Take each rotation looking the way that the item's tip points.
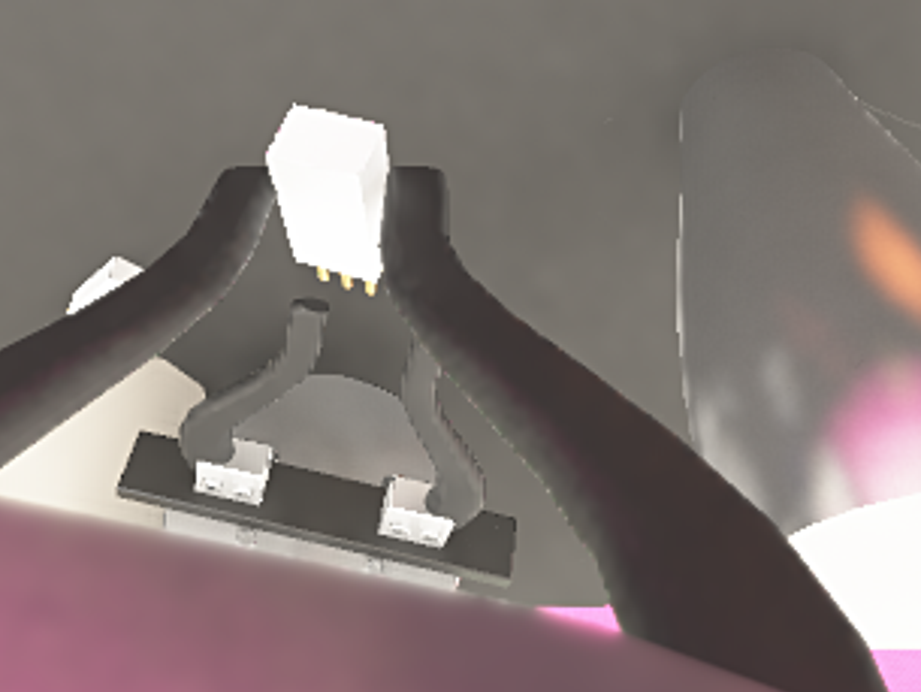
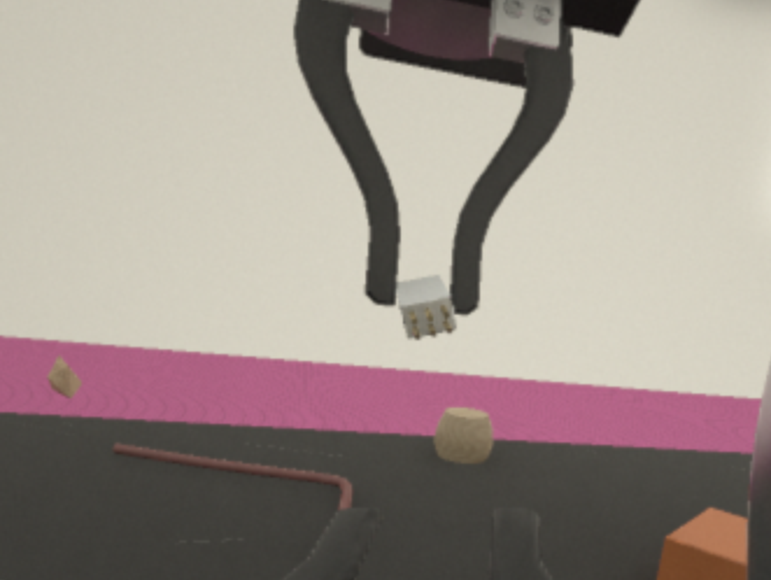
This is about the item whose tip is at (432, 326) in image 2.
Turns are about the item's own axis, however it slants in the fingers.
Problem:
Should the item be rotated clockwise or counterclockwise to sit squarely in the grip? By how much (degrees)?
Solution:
Counterclockwise, 18 degrees

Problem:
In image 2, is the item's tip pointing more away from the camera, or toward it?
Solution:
Toward
